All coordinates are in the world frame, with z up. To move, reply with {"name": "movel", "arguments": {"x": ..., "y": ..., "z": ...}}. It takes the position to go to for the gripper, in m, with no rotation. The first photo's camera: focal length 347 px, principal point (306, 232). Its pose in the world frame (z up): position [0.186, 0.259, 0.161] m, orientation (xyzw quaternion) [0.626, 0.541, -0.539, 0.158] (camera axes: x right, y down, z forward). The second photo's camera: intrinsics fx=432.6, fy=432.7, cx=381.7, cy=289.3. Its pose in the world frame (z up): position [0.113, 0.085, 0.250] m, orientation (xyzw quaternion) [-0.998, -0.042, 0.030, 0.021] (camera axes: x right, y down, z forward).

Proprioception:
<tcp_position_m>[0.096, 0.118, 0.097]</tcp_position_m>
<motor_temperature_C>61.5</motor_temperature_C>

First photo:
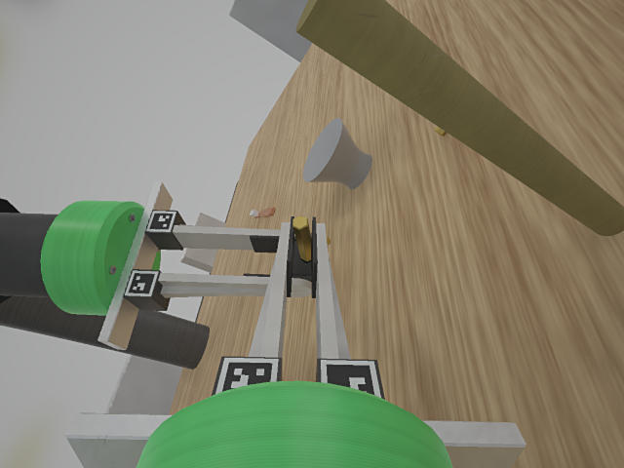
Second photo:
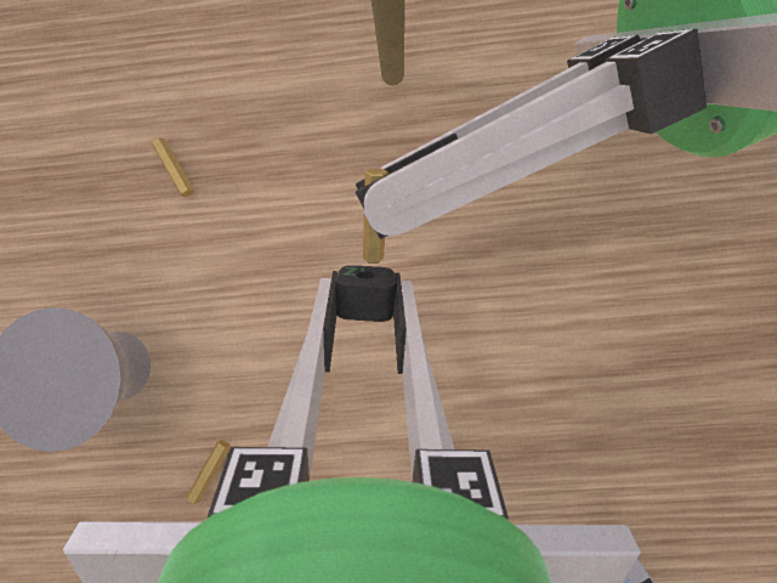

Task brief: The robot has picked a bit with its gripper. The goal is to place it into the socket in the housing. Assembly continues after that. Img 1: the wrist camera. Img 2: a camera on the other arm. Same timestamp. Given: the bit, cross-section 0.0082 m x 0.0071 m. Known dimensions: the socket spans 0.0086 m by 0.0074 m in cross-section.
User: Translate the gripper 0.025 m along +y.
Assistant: {"name": "movel", "arguments": {"x": 0.096, "y": 0.143, "z": 0.097}}
